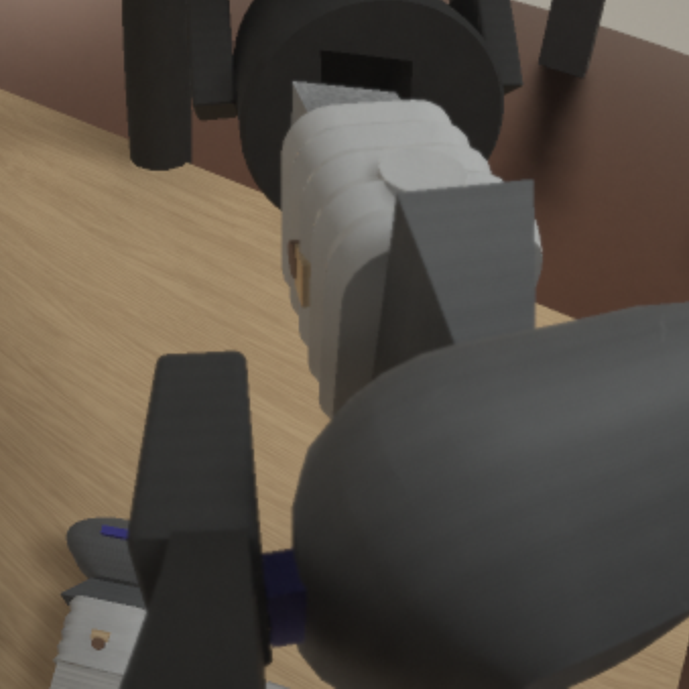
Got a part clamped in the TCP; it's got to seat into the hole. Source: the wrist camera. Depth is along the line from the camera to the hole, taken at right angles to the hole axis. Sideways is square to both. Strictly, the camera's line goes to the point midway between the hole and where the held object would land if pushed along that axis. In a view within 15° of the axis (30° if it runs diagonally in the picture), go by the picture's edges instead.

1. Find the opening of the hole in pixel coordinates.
[366, 121]

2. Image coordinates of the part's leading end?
[339, 155]

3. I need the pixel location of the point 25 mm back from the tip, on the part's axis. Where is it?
[380, 237]

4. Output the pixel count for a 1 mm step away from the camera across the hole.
4.3

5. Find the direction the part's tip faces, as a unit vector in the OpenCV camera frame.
[-0.21, -0.58, 0.79]

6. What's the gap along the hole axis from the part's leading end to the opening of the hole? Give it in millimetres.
14.6 mm

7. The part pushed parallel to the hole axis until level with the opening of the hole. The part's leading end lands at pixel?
[326, 120]

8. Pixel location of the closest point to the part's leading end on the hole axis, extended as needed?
[383, 155]

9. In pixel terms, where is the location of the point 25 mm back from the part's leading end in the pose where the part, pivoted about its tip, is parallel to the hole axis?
[369, 236]

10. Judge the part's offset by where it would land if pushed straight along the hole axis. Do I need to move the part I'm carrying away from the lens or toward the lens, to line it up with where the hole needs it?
I need to move it away from the lens.

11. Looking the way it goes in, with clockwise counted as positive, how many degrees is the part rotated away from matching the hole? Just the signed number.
+2

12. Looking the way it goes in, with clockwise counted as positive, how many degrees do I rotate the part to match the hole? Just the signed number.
-2

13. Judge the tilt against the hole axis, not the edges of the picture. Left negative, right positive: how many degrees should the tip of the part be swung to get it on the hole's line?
4°

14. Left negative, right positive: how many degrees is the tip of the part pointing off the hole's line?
-4°
